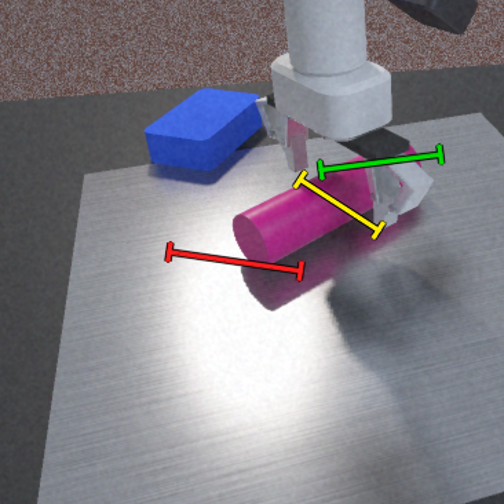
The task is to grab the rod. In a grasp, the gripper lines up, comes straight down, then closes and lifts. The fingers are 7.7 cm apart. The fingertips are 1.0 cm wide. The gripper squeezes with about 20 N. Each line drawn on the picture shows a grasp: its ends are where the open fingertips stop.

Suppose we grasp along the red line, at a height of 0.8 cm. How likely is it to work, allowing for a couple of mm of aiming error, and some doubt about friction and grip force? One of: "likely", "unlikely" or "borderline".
unlikely
